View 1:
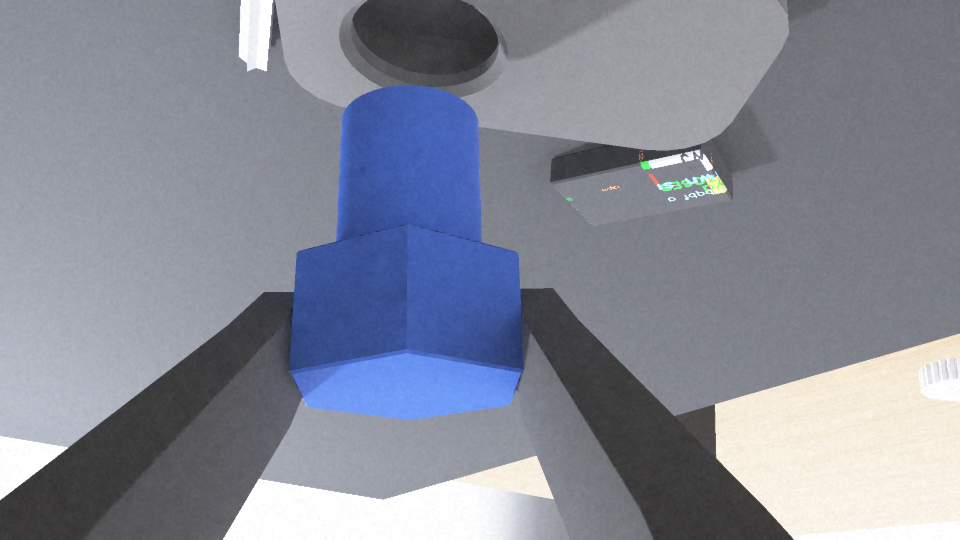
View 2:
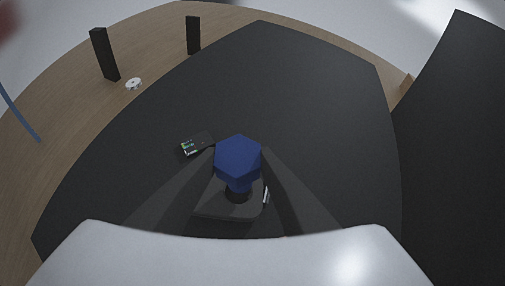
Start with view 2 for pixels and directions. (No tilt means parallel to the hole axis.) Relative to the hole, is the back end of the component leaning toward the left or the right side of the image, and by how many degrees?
Toward the left side, 7 degrees
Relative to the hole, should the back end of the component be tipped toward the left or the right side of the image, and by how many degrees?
Toward the right side, 7 degrees
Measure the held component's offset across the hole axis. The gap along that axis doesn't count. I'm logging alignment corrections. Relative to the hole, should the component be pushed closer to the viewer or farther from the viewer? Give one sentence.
It should be pushed closer to the viewer.
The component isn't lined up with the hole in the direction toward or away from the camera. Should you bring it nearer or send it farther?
Nearer
